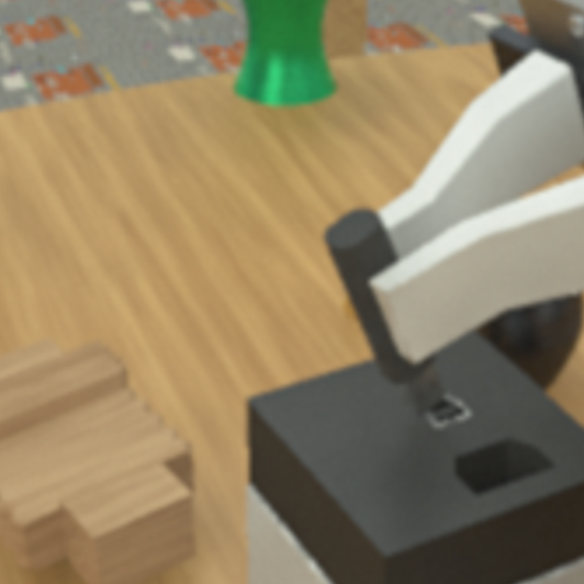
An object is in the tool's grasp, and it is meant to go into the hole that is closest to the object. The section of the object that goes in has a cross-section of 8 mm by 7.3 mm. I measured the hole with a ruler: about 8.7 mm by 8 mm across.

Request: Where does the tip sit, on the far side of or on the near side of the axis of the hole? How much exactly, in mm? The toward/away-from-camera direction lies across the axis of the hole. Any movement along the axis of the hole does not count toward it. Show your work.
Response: Tip at [423, 401], hole at [443, 409]
Gap along the axis ≈ 5.2 mm
Pushed straight in, it lands at [421, 419]
Its miss has a component of 11.6 px to the near side
Scale that way ≈ 2.59 px/mm
Offset = 11.6 / 2.59 = 4.5 mm
So: near side, 4.5 mm
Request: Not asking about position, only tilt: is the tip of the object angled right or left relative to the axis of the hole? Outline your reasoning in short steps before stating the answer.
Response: Tip at [423, 401]
50 mm back along its center line: [355, 234]
If it were straight, that would be at [438, 204]
The difference has a component of 79.4 px left
At about 5.0 px/mm, that's 79.4 / 5.0 = 15.9 mm
Its top leans asin(15.9 / 50) = 19° that way, so its tip points right
So: right
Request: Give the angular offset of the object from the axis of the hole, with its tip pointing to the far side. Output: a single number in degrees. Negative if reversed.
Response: 11
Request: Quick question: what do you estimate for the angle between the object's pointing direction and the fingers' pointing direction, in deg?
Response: 90°
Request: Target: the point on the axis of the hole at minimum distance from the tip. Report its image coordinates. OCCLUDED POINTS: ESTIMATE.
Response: [445, 391]
